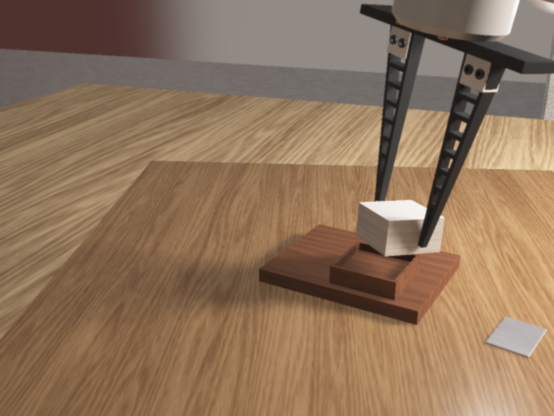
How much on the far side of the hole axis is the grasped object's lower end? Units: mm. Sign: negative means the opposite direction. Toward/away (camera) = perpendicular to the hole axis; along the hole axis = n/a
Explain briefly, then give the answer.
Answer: Leading end at [396, 243], hole at [375, 260]
Gap along the axis ≈ 13.8 mm
Pushed straight in, it lands at [395, 263]
Its miss has a component of 1.5 px toward the camera
Scale that way ≈ 0.69 px/mm
Offset = 1.5 / 0.69 = 2.2 mm
Final answer: -2.2
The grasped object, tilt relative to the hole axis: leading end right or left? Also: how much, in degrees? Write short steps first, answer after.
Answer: Leading end at [396, 243]
20 mm back along its center line: [400, 212]
If it were straight, that would be at [398, 213]
The difference has a component of 1.5 px right
At about 1.65 px/mm, that's 1.5 / 1.65 = 0.9 mm
Its rear end leans asin(0.9 / 20) = 3° that way, so its leading end points left
Final answer: Left, 3°
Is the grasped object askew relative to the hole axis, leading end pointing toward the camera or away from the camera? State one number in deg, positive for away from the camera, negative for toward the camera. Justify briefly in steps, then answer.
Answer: Leading end at [396, 243]
20 mm back along its center line: [400, 212]
If it were straight, that would be at [398, 213]
The difference has a component of 1.2 px away from the camera
At about 0.6 px/mm, that's 1.2 / 0.6 = 2.0 mm
Its rear end leans asin(2.0 / 20) = 6° that way, so its leading end points toward the camera
Final answer: -6
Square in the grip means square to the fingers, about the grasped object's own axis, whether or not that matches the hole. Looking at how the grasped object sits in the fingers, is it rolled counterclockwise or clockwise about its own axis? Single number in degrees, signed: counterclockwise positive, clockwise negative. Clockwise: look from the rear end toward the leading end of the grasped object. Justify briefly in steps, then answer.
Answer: Across its leading end, its midline runs from [369, 245] to [422, 241]
Square in the fingers, that would run from [372, 247] to [419, 240]
So it's rolled about 10° clockwise
Final answer: -10
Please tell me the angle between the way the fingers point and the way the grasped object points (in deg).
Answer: 10°
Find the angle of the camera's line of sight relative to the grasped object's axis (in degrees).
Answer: 72°
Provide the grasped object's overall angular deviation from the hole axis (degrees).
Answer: 6°
